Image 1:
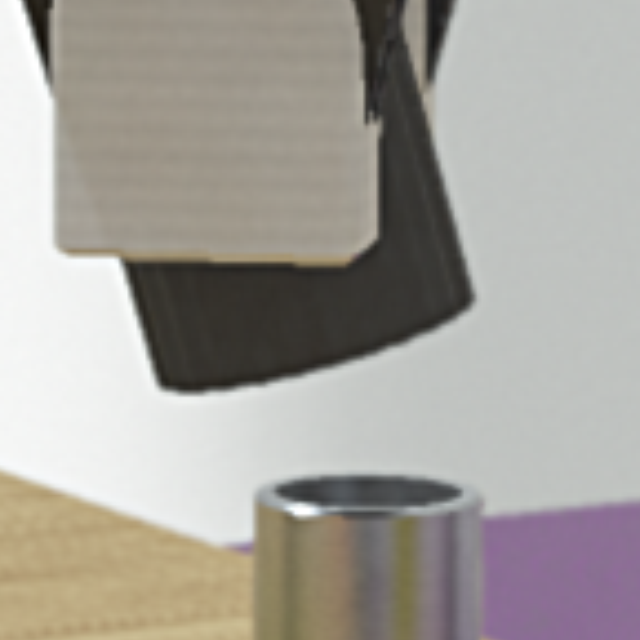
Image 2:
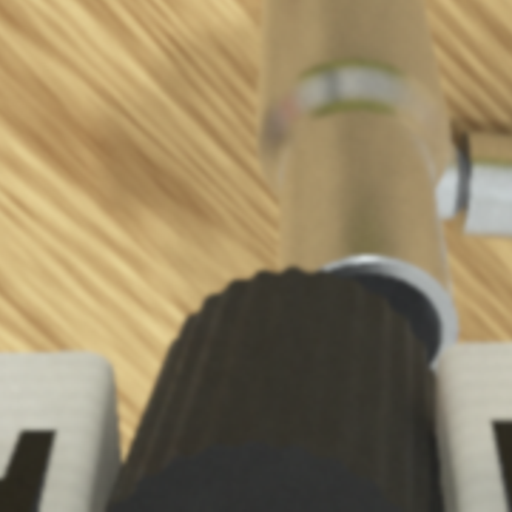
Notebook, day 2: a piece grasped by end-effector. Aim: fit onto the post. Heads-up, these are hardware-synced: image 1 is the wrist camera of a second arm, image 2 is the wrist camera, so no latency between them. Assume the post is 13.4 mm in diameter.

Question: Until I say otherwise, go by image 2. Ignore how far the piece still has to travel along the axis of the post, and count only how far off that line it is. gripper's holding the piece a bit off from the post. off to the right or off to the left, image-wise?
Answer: to the left
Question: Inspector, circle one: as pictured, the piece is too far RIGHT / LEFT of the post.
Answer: Left
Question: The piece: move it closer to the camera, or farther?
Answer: Farther
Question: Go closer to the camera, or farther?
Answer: Farther.
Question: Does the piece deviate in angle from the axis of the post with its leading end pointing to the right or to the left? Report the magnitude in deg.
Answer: Right, 4.3°
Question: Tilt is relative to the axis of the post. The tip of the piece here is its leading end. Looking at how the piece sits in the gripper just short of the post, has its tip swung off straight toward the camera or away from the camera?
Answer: Its tip has swung 15.6° away from the camera.
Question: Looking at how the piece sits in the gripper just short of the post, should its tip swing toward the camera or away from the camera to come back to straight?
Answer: Its tip should swing 15.6° toward the camera.
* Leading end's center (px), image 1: [316, 341]
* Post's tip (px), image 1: [368, 491]
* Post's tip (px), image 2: [367, 335]
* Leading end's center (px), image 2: [298, 404]
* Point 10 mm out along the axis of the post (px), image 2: [375, 438]
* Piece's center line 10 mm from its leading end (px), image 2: [284, 488]
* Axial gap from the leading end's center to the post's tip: 0.9 cm
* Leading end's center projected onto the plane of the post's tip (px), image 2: [297, 309]
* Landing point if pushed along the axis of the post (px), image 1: [314, 505]
